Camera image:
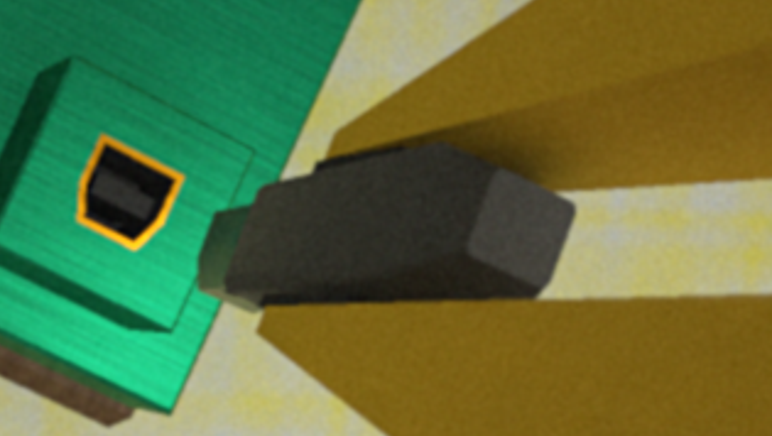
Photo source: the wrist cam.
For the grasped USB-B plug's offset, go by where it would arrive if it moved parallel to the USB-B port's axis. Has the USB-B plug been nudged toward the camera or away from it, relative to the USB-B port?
Away from it
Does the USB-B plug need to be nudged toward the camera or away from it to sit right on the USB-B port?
Toward it
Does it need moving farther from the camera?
No.
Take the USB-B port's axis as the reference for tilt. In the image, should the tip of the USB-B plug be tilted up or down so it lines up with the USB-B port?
up
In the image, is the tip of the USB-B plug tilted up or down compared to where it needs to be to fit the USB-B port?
down
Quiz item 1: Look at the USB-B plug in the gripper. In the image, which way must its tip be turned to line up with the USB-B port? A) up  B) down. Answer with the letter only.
A
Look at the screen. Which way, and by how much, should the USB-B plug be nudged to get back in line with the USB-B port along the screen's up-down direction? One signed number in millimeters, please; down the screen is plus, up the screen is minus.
-7.8 mm
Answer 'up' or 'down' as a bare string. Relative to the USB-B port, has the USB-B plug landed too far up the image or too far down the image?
down
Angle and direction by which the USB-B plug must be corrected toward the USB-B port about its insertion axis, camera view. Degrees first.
3° clockwise
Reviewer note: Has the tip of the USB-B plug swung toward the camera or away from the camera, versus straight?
The tip has swung 2° toward the camera.
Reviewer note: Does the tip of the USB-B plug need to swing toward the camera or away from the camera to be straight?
The tip needs to swing 2° away from the camera.
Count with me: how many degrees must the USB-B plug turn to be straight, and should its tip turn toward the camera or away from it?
2 degrees, away from the camera.
